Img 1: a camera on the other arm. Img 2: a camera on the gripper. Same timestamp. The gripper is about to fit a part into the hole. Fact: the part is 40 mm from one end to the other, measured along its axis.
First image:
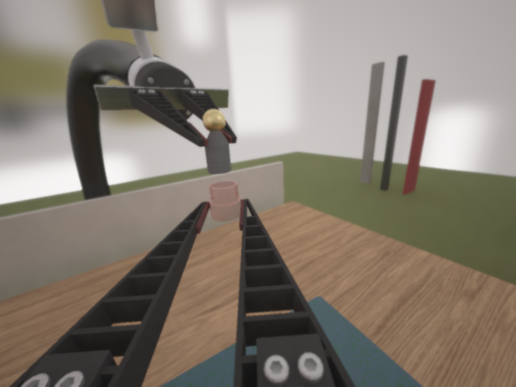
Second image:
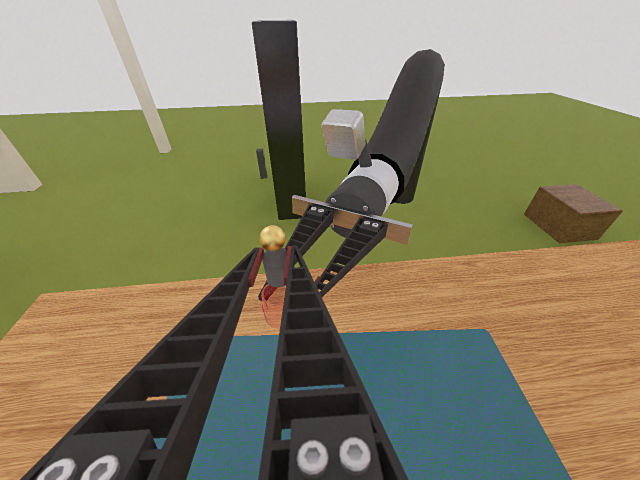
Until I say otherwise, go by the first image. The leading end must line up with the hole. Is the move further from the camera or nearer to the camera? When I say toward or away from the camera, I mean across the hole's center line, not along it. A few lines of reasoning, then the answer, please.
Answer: The first image: leading end at [219, 171], hole at [223, 184]
The second image: leading end at [279, 277], hole at [276, 292]
Let g be the gap along the axis, d the offset away from the first image's camera, and s the offset to the right in the first image
s ≈ -1.4 mm
In the first image it looks 8.9 mm out along the axis: 0.97 g + 0.25 d = 8.9
In the second image it looks 8.6 mm out along the axis: 0.62 g - 0.65 d + 0.43 s = 8.6
Solving: g = 10.3 mm, d = -4.3 mm
Final answer: further
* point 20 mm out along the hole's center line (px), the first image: [220, 156]
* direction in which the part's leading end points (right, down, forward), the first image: [0.05, 0.95, 0.32]
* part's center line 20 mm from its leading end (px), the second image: [275, 254]
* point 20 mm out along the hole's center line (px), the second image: [272, 271]
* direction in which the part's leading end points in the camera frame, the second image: [0.02, 0.76, 0.65]
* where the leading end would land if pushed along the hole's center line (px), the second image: [281, 288]
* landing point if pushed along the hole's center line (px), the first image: [221, 186]
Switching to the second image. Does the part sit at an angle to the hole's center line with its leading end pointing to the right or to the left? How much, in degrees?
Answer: 0 deg
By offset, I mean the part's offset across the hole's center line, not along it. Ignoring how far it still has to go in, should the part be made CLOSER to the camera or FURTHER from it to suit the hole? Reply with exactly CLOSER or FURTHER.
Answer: CLOSER
